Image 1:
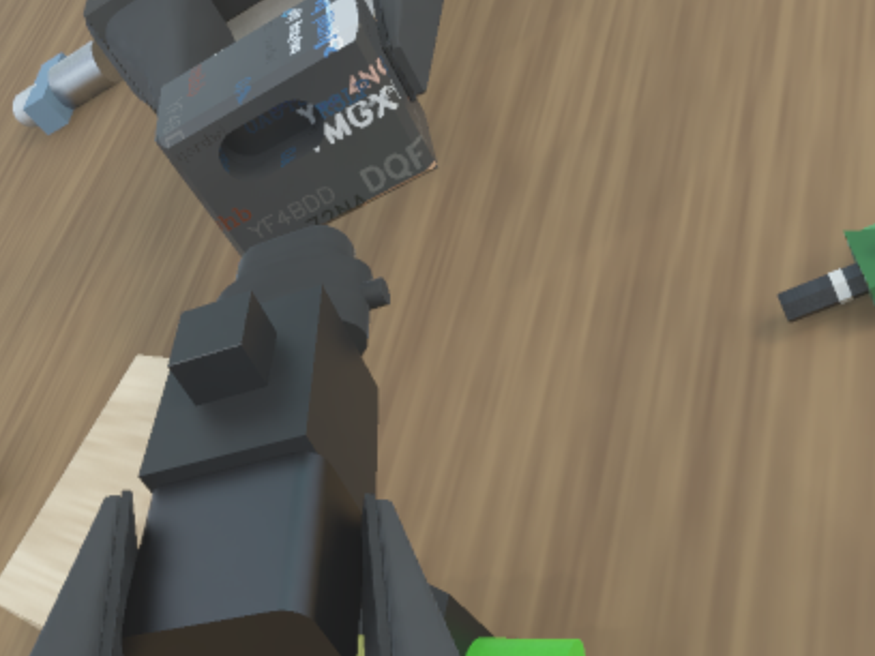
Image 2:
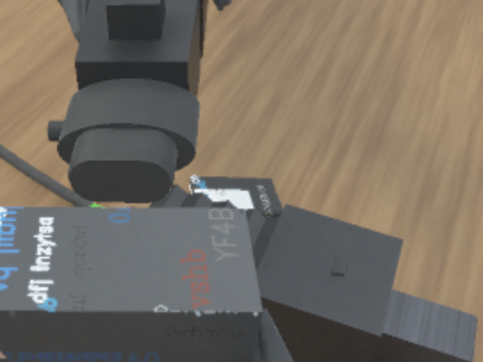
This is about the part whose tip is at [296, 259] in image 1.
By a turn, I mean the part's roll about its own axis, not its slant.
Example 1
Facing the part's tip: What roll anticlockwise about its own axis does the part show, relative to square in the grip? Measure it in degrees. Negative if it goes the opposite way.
-27
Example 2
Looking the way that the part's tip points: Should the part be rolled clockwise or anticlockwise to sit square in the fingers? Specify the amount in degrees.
clockwise, 27°
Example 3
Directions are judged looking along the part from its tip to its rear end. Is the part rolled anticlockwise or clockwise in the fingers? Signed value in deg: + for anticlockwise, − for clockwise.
-27
